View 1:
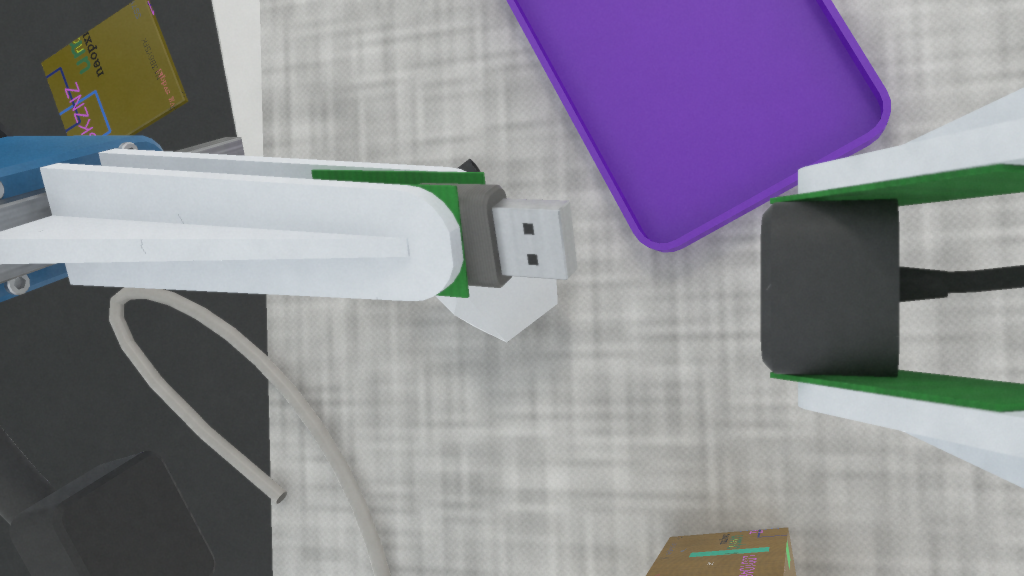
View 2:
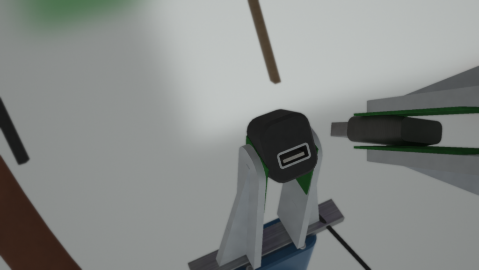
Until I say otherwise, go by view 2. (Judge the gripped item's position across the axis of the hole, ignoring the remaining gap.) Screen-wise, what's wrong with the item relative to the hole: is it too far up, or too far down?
It's too far up on the screen.
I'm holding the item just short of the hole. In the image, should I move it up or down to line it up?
down
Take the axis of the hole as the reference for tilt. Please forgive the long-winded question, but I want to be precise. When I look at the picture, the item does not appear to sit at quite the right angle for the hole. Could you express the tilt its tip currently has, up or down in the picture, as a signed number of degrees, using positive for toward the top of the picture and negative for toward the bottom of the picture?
-8°
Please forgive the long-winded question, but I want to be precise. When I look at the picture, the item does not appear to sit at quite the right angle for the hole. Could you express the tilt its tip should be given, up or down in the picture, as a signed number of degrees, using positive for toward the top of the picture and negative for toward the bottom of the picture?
+8°
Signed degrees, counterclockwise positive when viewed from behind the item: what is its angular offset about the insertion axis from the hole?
-25
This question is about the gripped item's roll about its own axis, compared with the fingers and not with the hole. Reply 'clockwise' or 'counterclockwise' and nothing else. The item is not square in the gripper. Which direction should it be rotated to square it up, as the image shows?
counterclockwise
